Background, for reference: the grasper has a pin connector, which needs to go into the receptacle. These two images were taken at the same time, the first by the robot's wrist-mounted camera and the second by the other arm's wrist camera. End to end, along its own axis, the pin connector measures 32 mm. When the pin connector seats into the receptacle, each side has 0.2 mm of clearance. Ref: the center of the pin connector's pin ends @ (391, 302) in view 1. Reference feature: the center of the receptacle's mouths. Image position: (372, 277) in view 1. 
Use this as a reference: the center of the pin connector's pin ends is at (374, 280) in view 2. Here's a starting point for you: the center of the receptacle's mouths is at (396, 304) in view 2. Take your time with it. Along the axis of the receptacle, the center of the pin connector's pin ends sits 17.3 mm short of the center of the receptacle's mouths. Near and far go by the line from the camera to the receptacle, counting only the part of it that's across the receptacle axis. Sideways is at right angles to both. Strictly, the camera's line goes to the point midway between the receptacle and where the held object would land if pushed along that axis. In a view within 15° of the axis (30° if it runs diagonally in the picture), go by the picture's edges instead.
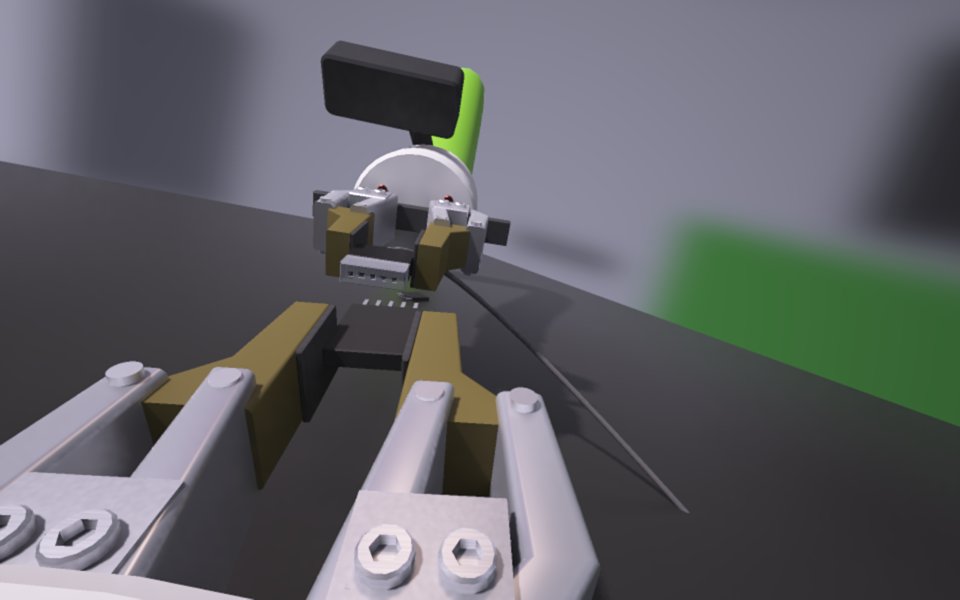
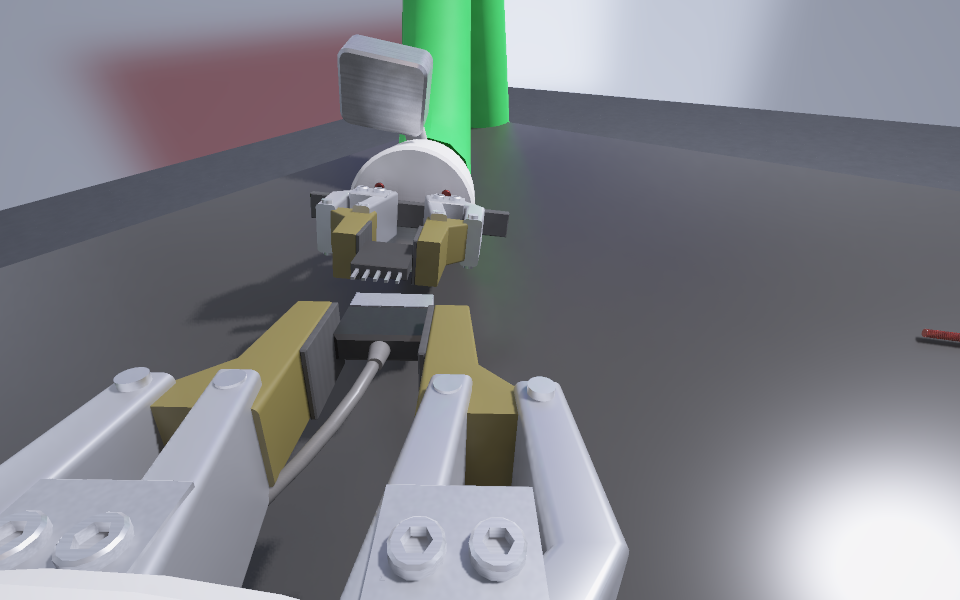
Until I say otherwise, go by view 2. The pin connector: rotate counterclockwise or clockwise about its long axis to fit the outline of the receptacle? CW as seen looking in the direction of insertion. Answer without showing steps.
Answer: Clockwise
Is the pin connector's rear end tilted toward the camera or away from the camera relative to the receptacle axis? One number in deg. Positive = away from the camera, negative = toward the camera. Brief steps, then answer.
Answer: Tip at (374, 280)
30 mm back along its center line: (390, 249)
If it were straight, that would be at (390, 249)
The difference has a component of 0.0 px toward the camera
At about 2.47 px/mm, that's 0.0 / 2.47 = 0.0 mm
Its rear end leans asin(0.0 / 30) = 0° that way
Answer: 0
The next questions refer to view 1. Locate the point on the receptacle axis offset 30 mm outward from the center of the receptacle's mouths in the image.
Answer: (346, 316)
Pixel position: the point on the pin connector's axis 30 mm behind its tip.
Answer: (367, 355)
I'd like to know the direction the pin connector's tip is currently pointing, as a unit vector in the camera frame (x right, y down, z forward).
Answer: [-0.01, -0.38, 0.92]
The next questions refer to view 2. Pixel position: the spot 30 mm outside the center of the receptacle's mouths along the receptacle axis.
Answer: (409, 266)
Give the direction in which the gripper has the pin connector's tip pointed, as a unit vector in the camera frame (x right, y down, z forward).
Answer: [0.02, 0.43, -0.90]
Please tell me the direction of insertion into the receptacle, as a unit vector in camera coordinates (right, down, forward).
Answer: [0.02, 0.43, -0.90]
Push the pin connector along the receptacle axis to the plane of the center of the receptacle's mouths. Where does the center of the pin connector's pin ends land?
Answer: (362, 304)
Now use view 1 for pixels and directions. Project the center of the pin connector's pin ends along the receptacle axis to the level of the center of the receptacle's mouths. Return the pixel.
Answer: (401, 282)
